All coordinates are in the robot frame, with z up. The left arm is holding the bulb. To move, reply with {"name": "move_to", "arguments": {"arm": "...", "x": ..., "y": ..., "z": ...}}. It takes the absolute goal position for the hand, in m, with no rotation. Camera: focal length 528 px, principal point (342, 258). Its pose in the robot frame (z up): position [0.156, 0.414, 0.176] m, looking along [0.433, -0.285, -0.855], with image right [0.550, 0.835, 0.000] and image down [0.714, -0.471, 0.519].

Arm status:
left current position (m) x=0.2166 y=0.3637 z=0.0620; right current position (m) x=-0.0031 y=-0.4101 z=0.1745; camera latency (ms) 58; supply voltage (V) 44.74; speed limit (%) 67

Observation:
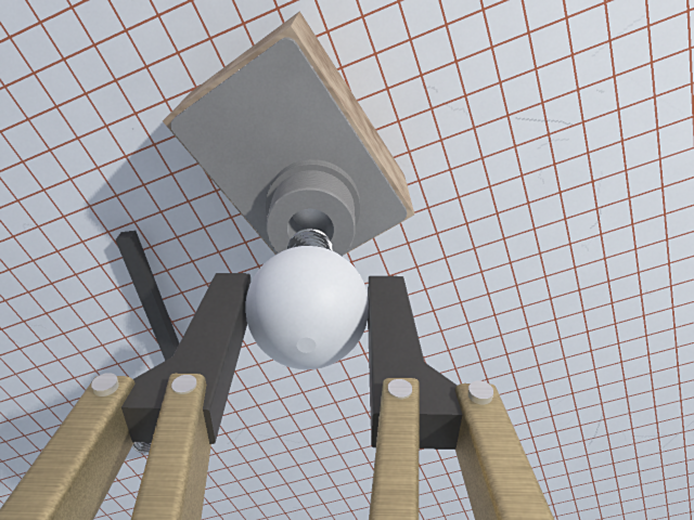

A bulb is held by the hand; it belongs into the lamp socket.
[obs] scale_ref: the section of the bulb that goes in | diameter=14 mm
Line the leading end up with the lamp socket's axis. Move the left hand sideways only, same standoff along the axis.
{"name": "move_to", "arguments": {"arm": "left", "x": 0.2163, "y": 0.3635, "z": 0.0620}}

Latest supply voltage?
44.74 V

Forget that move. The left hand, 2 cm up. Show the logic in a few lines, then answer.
Now at x=0.2166 y=0.3637 z=0.0620
Move by x=0.0000 y=0.0000 z=0.0200
x: 0.2166 + 0.0000 = 0.2166
y: 0.3637 + 0.0000 = 0.3637
z: 0.0620 + 0.0200 = 0.0820
Answer: {"name": "move_to", "arguments": {"arm": "left", "x": 0.2166, "y": 0.3637, "z": 0.0820}}
